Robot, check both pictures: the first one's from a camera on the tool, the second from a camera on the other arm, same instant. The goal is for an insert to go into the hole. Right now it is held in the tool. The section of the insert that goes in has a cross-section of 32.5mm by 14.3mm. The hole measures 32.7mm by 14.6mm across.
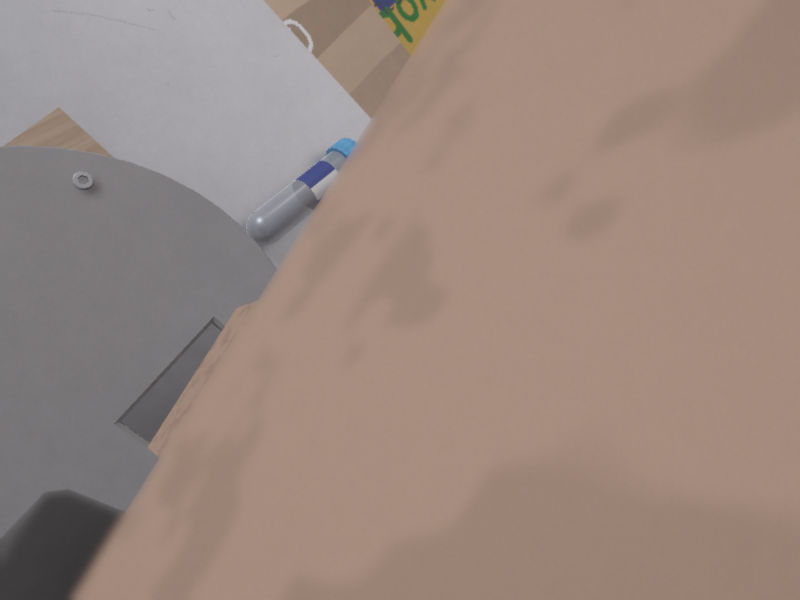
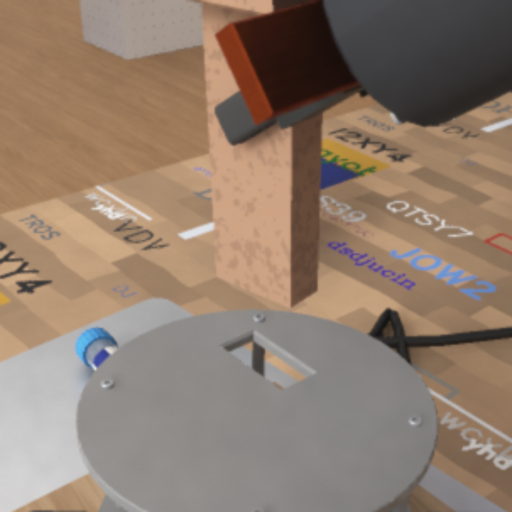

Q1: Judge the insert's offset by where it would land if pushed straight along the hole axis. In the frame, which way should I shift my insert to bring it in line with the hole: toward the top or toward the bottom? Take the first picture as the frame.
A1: bottom
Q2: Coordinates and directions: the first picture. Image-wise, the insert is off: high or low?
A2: High
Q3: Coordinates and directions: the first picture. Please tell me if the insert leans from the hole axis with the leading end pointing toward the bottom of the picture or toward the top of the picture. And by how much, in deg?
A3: 2° down
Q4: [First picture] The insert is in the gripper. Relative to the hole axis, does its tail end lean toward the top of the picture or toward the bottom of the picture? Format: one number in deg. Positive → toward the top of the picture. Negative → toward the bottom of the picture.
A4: 2
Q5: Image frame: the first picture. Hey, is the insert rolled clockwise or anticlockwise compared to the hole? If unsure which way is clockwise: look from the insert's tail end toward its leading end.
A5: anticlockwise
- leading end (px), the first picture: (224, 390)
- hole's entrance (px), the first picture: (192, 387)
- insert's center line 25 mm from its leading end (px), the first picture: (262, 394)
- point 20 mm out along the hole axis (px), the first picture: (209, 392)
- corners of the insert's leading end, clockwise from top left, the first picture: (236, 308), (289, 342), (212, 477), (147, 447)
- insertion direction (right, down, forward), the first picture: [-0.54, 0.08, 0.84]
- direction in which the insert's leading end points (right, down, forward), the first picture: [-0.55, 0.12, 0.83]
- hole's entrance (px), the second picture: (267, 358)
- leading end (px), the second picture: (266, 283)
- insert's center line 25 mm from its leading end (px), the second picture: (265, 214)
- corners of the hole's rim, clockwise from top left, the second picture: (222, 345), (253, 331), (313, 372), (282, 387)
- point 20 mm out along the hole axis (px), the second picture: (268, 310)
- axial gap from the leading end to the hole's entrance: 0.0299 m
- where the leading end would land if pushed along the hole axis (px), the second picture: (264, 356)
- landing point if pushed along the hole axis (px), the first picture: (196, 382)
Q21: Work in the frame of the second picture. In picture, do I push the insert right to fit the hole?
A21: Yes
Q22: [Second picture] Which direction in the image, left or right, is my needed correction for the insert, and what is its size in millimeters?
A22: Right, 1.0 mm
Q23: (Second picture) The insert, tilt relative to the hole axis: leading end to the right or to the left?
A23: right
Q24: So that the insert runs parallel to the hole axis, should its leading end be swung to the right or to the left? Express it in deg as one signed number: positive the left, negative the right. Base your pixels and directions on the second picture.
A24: 2
